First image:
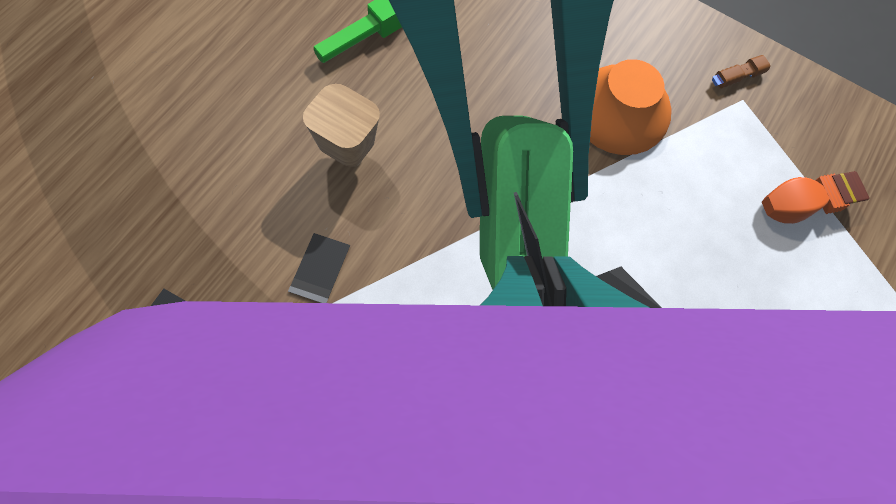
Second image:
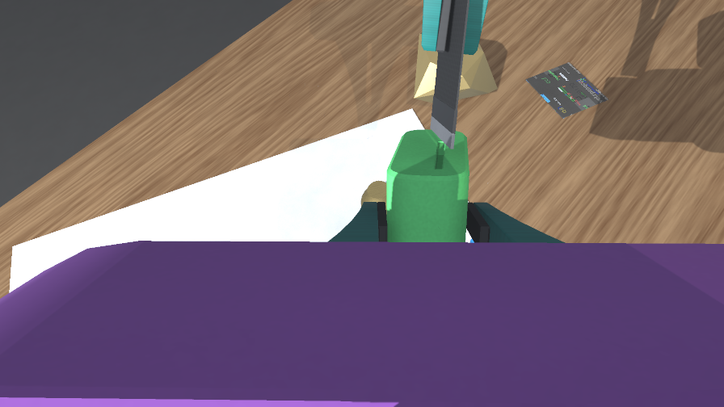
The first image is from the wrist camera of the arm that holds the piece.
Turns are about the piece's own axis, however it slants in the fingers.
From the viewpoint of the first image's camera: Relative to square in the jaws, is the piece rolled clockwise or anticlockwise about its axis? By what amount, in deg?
anticlockwise, 13.4 deg

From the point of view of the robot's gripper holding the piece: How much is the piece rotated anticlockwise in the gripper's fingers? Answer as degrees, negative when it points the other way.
13.4

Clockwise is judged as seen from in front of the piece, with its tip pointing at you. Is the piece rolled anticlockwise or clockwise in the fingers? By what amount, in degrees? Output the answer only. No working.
clockwise, 13.4 deg
